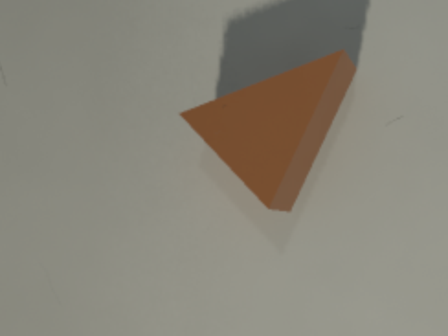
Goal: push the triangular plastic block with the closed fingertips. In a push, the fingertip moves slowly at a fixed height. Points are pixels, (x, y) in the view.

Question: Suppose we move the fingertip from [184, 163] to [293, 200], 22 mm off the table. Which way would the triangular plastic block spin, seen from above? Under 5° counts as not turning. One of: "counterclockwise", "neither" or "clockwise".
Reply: counterclockwise
